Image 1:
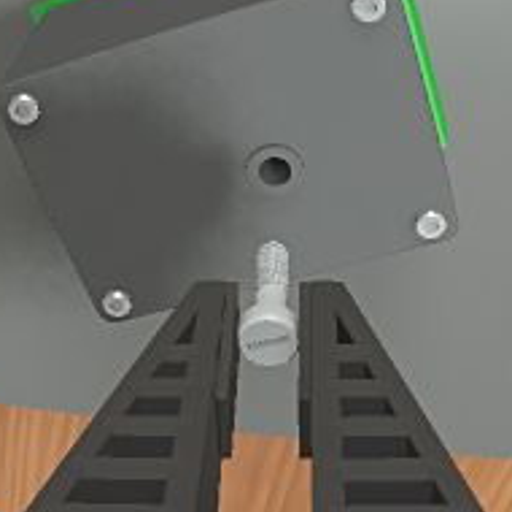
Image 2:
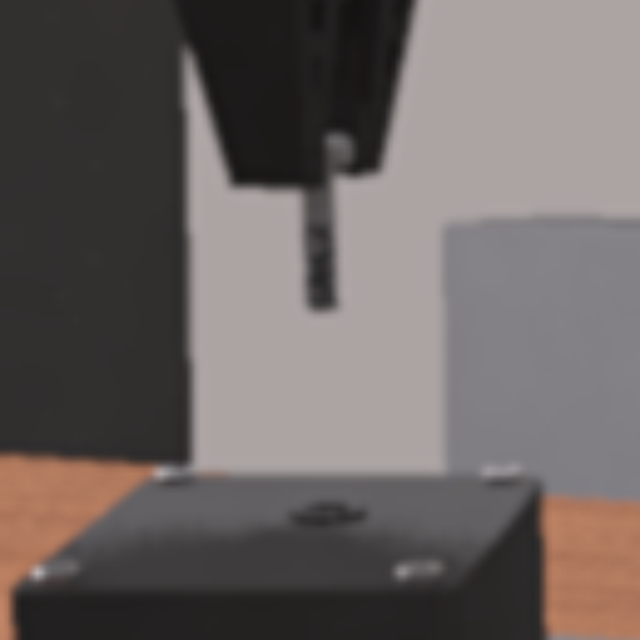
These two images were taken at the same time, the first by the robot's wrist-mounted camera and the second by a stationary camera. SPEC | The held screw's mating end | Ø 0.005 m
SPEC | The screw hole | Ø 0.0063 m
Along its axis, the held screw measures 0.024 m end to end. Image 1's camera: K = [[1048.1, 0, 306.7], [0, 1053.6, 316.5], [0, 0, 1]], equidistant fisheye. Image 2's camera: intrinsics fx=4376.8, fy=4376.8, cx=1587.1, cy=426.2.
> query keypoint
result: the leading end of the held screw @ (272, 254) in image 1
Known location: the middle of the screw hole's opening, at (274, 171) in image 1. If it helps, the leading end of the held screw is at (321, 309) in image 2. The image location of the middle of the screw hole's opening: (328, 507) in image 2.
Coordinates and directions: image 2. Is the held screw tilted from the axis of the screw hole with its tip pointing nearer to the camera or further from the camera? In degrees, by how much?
0°
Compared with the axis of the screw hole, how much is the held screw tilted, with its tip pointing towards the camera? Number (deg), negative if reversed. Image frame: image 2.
0
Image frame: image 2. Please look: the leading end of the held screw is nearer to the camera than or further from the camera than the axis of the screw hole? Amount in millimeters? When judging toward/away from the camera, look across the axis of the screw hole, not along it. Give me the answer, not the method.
further, 0.4 mm
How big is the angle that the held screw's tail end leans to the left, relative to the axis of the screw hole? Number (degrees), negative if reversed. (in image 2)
0
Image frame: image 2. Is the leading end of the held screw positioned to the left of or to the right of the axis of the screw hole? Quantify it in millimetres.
right, 0.1 mm
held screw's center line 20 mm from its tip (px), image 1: (269, 327)
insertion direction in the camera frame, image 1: [0.00, -0.60, 0.80]
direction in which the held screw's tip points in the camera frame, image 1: [0.00, -0.60, 0.80]
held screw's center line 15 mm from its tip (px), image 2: (317, 202)
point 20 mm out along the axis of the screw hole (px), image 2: (322, 367)
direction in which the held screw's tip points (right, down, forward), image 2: [-0.02, 0.98, 0.18]
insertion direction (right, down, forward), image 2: [-0.02, 0.98, 0.18]
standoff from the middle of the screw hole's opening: 28.2 mm
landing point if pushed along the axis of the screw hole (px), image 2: (328, 507)
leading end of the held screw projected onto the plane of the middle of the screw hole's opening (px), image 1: (276, 171)
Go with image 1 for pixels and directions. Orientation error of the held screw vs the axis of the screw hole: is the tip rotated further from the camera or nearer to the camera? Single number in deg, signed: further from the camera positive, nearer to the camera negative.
0
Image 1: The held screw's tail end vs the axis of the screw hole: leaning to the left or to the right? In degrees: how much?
0°
